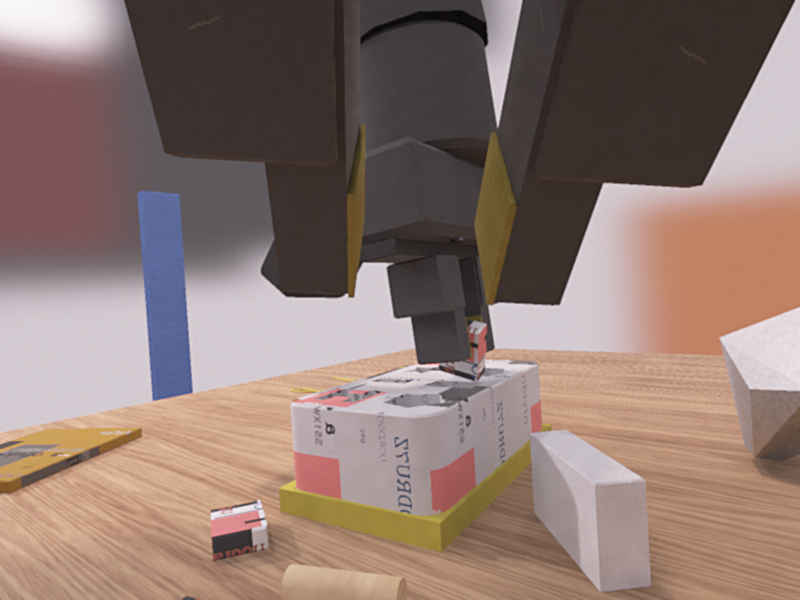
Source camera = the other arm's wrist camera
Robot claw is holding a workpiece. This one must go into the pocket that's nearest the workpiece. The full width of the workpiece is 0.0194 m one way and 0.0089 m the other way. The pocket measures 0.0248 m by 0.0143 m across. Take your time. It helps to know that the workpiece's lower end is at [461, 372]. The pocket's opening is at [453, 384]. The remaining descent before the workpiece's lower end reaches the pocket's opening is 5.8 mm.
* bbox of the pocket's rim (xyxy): [422, 380, 483, 388]
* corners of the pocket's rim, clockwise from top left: [422, 385], [437, 380], [483, 382], [471, 388]
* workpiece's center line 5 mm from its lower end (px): [461, 363]
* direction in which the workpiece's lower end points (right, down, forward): [0.05, 0.87, 0.48]
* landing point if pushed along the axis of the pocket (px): [462, 384]
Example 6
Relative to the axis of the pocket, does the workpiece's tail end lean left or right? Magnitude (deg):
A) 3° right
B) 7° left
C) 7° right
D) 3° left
A
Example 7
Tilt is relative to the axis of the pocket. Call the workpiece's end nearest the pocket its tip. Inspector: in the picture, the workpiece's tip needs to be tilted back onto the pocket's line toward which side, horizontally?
Right
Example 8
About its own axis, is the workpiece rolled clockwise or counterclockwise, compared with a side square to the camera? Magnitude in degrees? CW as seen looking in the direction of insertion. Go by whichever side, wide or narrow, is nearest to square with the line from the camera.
clockwise, 25°
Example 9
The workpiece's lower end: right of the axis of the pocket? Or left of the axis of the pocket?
right
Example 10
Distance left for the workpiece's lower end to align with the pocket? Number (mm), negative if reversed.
4
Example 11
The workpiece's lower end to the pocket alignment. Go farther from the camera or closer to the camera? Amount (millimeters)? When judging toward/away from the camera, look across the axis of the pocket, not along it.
Unclear from this view: somewhere between 0 mm and 11 mm farther. I'd look again from closer, or from another side.
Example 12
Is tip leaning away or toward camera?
away
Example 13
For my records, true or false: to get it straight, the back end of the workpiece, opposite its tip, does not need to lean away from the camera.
False
